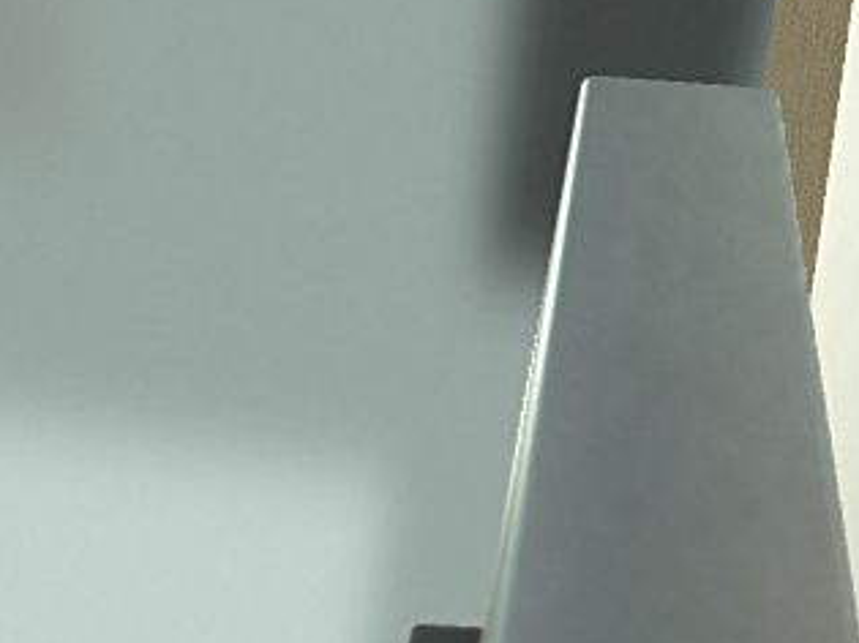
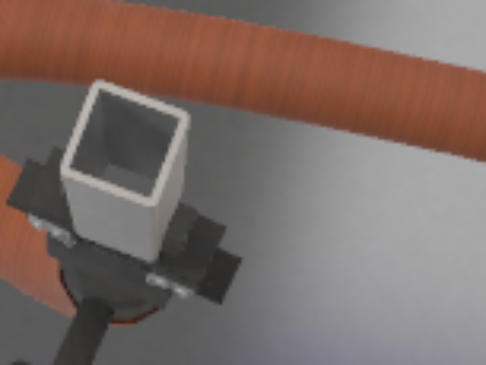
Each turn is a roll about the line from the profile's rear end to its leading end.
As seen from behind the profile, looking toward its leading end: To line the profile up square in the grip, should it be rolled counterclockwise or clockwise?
Counterclockwise

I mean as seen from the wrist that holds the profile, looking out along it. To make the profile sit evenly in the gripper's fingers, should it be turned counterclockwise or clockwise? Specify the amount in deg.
Counterclockwise, 4.6 deg

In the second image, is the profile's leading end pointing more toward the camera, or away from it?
Toward

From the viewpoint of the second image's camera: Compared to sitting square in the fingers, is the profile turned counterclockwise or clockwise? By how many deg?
Counterclockwise, 4.6 deg
